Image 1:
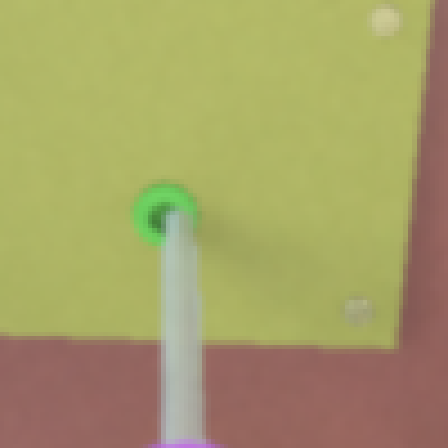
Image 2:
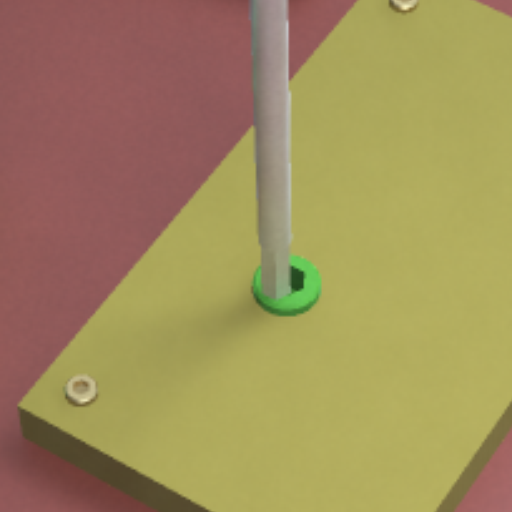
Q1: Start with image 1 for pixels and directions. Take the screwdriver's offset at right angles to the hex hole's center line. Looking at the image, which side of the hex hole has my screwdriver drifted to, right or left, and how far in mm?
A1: Right, 1.8 mm
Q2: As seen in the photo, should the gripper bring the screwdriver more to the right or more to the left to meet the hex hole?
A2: It should bring it more to the left.
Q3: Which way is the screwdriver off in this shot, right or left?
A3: It's off to the right.
